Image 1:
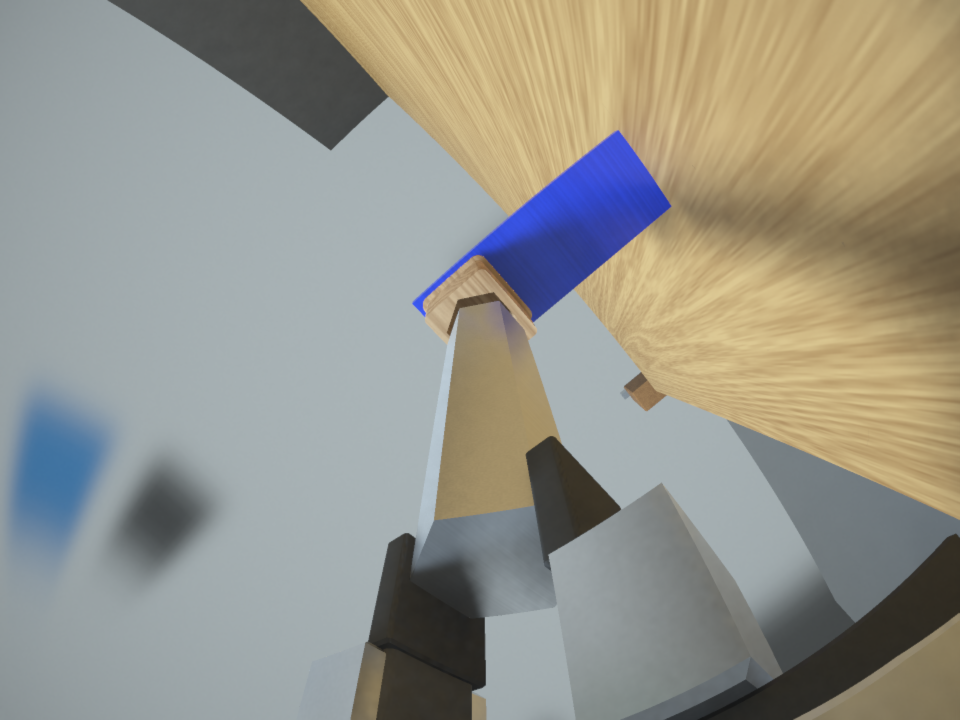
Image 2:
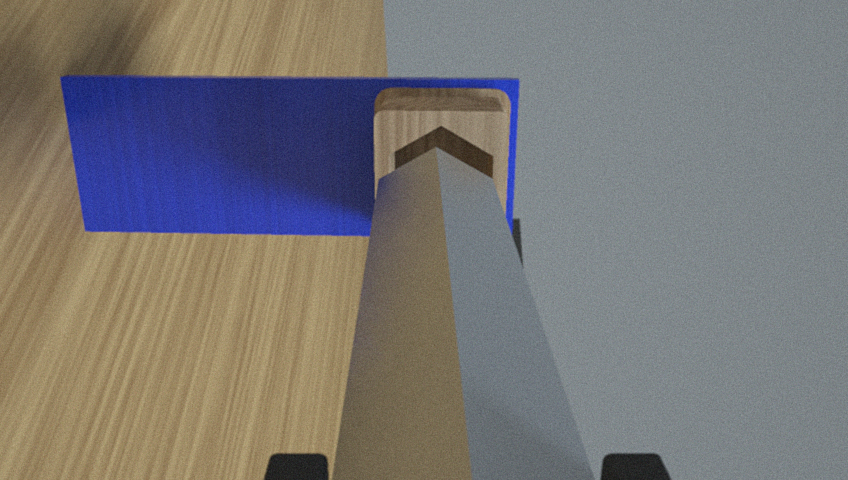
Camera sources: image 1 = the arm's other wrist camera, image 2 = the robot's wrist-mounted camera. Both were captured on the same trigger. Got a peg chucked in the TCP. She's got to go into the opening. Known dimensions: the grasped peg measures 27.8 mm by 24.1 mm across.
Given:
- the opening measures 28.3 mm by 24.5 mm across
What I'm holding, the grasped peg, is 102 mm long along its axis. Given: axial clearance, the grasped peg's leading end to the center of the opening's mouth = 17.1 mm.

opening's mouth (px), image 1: [481, 325]
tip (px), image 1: [485, 336]
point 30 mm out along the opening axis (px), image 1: [488, 353]
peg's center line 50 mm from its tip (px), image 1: [490, 403]
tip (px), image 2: [435, 210]
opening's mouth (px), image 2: [440, 184]
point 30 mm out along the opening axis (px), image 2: [438, 225]
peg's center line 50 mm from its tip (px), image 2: [444, 323]
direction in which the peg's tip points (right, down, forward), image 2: [0.00, -0.37, 0.93]
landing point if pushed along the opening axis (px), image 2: [436, 188]
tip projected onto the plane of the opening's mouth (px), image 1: [482, 322]

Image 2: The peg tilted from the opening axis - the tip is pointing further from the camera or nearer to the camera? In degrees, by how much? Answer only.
nearer, 2.3°

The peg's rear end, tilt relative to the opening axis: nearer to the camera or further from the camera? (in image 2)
further

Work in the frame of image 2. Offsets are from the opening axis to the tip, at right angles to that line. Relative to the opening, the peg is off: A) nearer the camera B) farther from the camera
B

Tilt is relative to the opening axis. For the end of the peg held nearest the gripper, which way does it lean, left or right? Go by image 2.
right

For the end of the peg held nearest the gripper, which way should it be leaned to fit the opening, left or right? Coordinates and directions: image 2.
left
